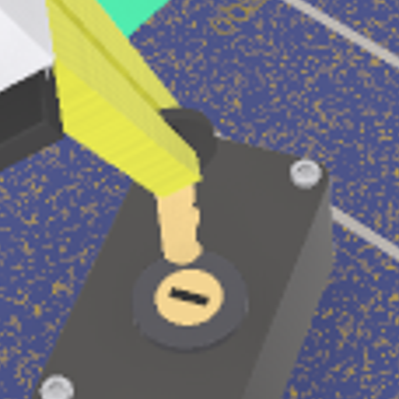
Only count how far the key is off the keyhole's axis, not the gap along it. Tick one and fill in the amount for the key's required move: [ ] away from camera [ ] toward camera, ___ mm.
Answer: Toward camera, 5.1 mm

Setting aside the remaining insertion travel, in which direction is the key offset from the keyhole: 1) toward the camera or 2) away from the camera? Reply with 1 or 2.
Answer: 2

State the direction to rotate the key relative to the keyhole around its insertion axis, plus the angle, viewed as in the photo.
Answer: clockwise, 29°
